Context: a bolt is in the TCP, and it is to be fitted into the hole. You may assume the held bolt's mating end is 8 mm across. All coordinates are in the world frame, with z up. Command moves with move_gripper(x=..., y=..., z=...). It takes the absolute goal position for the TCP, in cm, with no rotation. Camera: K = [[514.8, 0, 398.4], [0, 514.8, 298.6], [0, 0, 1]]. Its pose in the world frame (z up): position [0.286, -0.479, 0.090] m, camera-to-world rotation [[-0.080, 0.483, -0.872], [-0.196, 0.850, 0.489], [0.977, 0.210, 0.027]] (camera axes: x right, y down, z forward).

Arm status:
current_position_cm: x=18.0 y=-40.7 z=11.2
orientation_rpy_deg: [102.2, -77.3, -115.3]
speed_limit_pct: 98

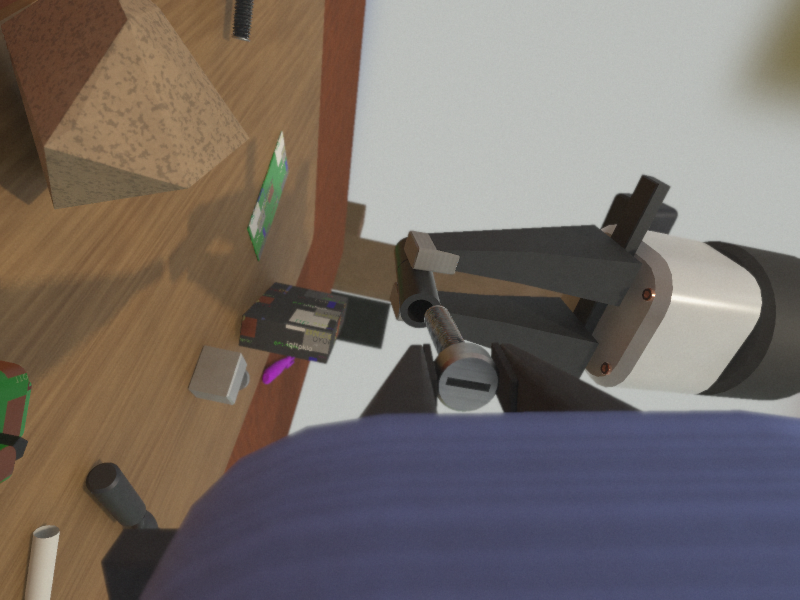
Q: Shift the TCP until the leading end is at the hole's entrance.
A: move_gripper(x=16.9, y=-40.1, z=10.8)
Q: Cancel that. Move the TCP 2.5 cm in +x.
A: move_gripper(x=20.5, y=-40.7, z=11.2)
